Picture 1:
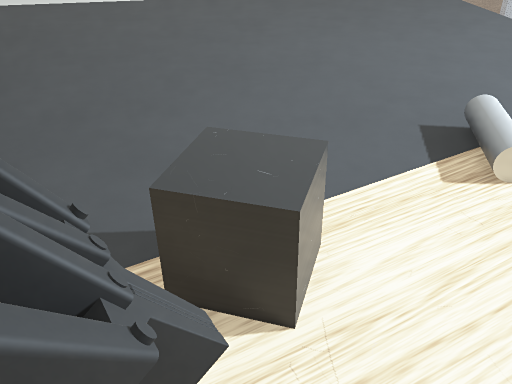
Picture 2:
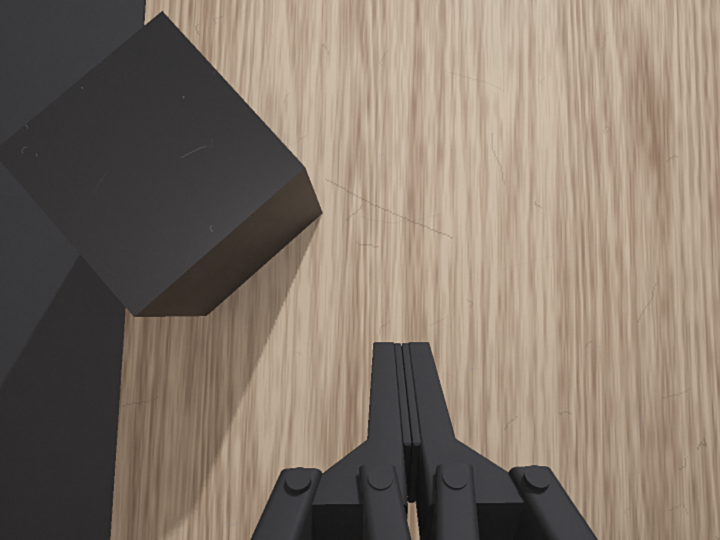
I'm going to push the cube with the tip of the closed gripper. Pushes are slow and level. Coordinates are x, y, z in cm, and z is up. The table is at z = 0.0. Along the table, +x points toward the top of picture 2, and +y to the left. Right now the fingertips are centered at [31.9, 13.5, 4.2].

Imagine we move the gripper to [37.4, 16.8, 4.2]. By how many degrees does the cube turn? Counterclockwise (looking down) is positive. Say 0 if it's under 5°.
21
